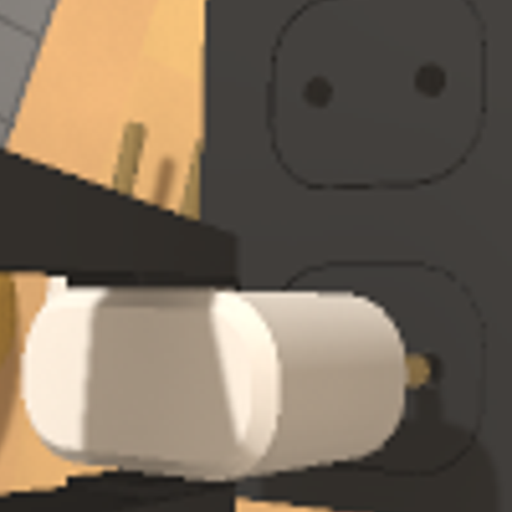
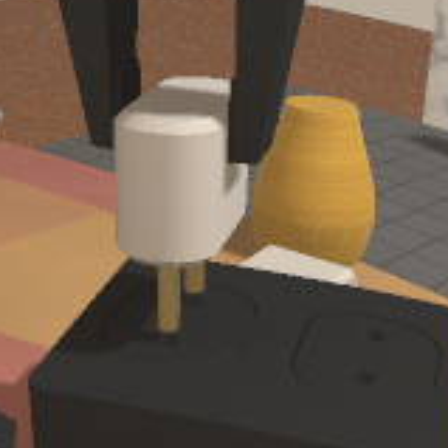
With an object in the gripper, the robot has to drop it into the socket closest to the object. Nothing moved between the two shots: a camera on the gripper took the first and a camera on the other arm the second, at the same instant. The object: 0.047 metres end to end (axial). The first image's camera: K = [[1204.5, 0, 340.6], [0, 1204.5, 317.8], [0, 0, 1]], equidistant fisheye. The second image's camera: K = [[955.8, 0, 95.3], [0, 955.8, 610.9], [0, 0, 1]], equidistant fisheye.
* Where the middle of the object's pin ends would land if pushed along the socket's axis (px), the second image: [181, 319]
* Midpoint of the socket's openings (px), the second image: [180, 319]
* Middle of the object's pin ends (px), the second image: [181, 308]
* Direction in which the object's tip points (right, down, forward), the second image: [0.02, 0.70, 0.71]
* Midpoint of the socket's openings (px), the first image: [369, 367]
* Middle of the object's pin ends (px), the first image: [357, 368]
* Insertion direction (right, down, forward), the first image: [0.55, 0.00, 0.83]
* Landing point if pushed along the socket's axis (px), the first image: [367, 367]
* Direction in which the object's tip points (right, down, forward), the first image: [0.55, 0.00, 0.83]
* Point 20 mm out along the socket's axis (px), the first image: [285, 373]

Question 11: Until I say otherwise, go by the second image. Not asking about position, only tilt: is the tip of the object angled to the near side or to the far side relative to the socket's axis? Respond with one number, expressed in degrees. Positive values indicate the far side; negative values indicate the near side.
0
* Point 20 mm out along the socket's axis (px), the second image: [183, 233]
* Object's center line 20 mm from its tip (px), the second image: [183, 222]
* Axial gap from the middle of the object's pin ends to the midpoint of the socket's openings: 3 mm
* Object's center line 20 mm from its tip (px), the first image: [272, 373]
